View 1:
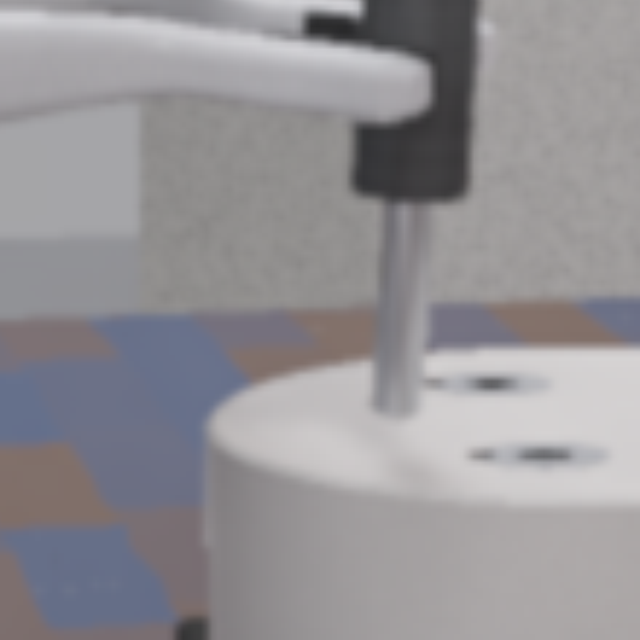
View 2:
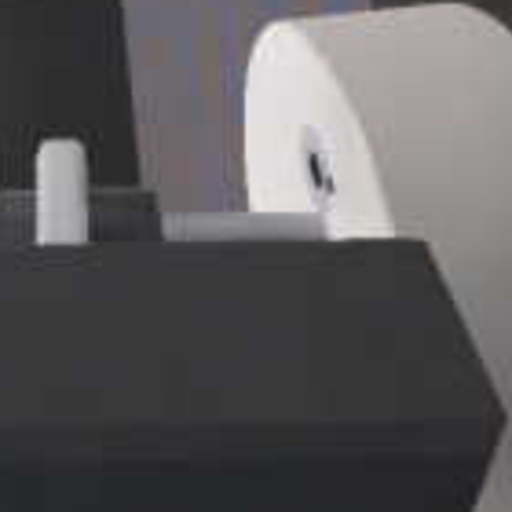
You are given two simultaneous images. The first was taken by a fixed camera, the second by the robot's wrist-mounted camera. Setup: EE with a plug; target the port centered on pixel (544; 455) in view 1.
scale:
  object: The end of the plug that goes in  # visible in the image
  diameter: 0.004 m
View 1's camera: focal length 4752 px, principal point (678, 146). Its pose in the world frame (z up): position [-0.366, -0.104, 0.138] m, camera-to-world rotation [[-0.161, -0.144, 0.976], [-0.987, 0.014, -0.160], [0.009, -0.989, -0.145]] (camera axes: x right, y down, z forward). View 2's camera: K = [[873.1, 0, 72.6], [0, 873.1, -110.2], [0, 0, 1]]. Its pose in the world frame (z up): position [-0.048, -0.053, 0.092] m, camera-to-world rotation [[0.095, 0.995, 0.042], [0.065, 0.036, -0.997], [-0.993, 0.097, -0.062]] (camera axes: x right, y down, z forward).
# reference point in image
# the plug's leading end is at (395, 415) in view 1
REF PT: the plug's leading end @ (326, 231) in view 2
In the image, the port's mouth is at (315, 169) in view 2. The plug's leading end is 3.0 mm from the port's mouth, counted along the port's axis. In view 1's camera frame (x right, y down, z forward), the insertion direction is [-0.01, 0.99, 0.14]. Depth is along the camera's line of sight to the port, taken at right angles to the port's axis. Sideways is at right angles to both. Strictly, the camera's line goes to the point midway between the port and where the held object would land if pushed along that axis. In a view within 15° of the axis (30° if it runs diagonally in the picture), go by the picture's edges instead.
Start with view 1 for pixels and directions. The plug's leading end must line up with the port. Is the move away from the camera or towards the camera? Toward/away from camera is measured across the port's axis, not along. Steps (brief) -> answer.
View 1: tip at (395, 415), port at (544, 455)
View 2: tip at (326, 231), port at (315, 169)
Let g be the gap along the axis, d the offset away from view 1's camera, and s the offset to the right in view 1
s ≈ -11.6 mm
In view 1 it looks 3.1 mm out along the axis: 0.98 g + 0.21 d = 3.1
In view 2 it looks 6.2 mm across the axis (down is positive): 0.88 d - 0.48 s = 6.2
Solving: g = 3.0 mm, d = 0.7 mm
Answer: towards

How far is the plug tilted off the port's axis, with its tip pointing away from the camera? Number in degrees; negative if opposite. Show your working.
If it were straight, the plug would be seen about 78° from end-on
It's seen about 74° from end-on
Its back end leans 78 - 74 = 4° towards the camera, so its tip points away from the camera
Answer: 4

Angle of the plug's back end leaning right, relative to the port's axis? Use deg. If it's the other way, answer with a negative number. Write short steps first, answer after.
Tip at (395, 415)
30 mm back along its center line: (418, 37)
If it were straight, that would be at (395, 31)
The difference has a component of 23.2 px right
At about 13.1 px/mm, that's 23.2 / 13.1 = 1.8 mm
Its back end leans asin(1.8 / 30) = 3° that way, so its tip points left
Answer: 3
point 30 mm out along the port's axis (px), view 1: (546, 72)
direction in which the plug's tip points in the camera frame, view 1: [-0.07, 0.97, 0.22]
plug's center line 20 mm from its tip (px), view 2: (136, 235)
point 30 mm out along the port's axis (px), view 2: (63, 200)
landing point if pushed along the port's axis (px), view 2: (354, 228)
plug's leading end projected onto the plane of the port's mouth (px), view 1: (395, 453)
